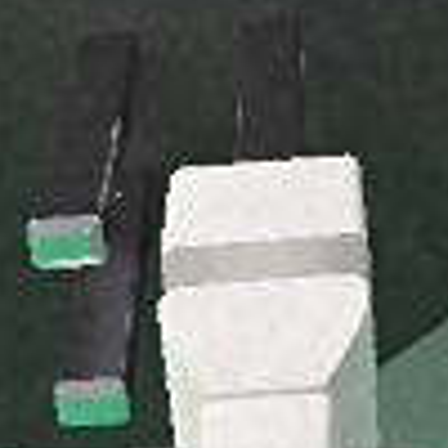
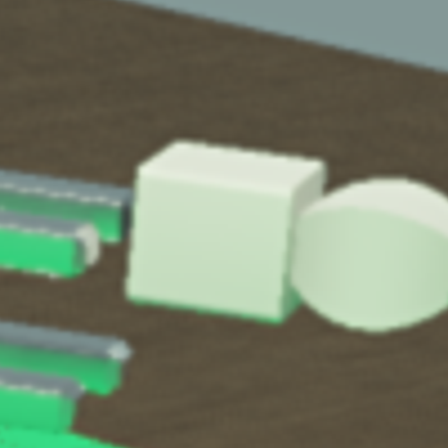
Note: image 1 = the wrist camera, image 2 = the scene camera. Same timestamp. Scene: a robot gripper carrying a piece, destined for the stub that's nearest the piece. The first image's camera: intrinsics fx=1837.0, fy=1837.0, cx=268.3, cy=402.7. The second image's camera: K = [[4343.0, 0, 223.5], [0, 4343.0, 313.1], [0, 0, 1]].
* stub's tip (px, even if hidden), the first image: (271,230)
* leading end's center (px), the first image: (271,237)
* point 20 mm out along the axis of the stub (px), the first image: (271,336)
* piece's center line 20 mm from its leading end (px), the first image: (270,345)
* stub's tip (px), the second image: (138,218)
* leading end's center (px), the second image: (151,220)
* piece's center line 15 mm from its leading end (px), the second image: (291,240)
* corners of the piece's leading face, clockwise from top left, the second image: (138,166), (177,140), (164,271), (125,301)
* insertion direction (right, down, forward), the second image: [-0.97, -0.14, 0.21]
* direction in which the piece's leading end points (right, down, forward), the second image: [-0.97, -0.15, 0.21]
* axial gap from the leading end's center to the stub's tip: 1.5 mm
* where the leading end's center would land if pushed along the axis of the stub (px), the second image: (138,218)
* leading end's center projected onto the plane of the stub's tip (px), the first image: (271,230)
